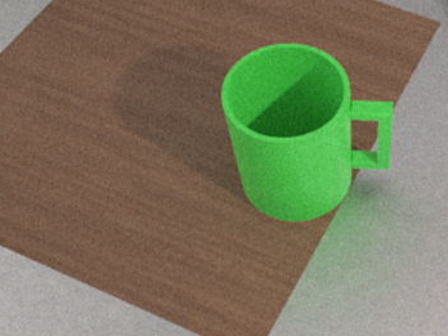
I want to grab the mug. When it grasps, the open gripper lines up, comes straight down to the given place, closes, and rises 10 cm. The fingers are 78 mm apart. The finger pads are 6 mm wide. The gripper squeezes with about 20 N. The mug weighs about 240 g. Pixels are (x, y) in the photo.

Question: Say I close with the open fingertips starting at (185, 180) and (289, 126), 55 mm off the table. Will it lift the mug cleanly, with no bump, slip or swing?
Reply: Yes.
